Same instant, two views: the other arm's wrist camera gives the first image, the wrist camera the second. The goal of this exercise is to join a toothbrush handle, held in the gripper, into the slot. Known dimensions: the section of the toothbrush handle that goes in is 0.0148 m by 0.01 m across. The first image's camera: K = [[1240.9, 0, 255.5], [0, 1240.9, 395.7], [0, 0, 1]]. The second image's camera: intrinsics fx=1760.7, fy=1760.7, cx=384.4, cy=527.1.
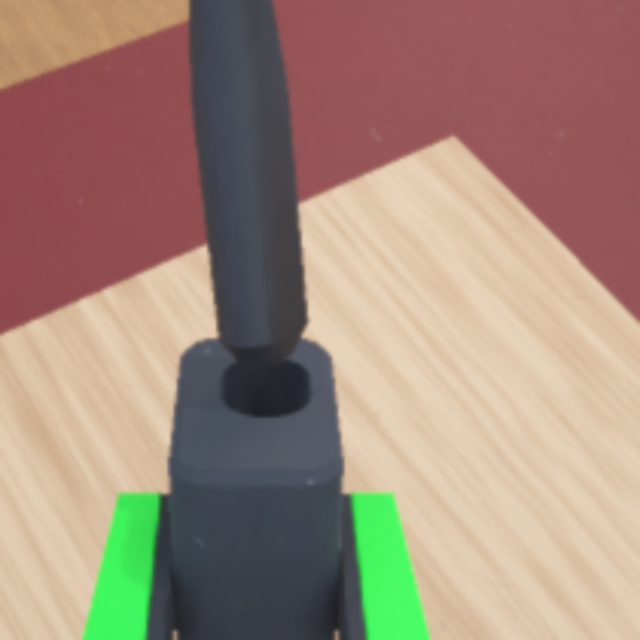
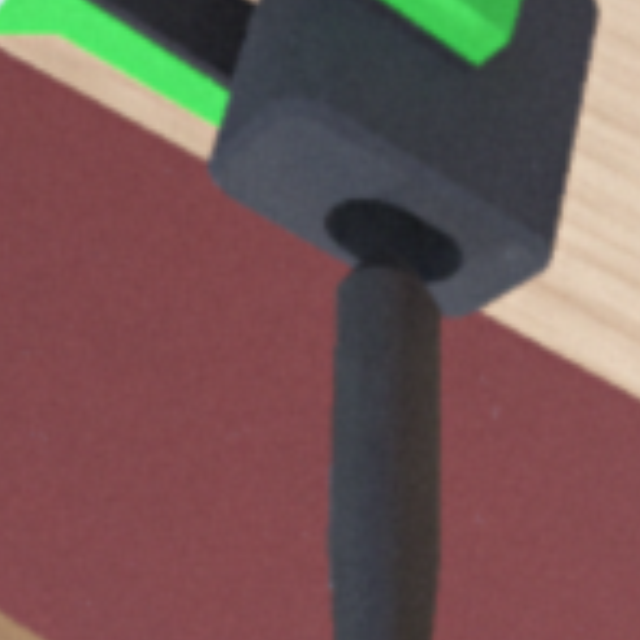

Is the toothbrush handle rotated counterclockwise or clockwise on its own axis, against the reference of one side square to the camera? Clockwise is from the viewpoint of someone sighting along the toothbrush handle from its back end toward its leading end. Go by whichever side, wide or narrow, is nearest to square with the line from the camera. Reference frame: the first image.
Clockwise
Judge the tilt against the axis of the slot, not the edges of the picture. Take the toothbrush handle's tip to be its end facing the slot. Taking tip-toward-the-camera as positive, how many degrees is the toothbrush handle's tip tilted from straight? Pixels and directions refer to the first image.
9 degrees
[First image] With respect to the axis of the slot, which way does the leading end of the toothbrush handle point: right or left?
Right
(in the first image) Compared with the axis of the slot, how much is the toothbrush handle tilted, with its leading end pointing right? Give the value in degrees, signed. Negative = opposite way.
6
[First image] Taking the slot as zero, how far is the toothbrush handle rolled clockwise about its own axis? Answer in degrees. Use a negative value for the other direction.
29
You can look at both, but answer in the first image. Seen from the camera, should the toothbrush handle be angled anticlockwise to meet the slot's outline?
Yes
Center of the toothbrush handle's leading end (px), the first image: (266,356)
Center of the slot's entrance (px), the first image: (266,385)
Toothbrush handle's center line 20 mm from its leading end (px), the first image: (252,213)
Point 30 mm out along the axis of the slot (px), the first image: (267,178)
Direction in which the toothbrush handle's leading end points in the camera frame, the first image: [0.10, 0.93, 0.35]
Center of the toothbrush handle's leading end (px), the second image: (390,274)
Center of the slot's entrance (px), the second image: (394,242)
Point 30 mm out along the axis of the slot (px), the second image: (339,465)
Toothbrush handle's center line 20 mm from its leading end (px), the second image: (387,426)
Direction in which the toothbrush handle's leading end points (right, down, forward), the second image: [0.02, -0.90, 0.44]
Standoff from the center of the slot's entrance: 4 mm
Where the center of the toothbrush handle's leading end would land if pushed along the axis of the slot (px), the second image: (397,244)
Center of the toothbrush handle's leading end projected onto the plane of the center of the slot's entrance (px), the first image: (266,384)
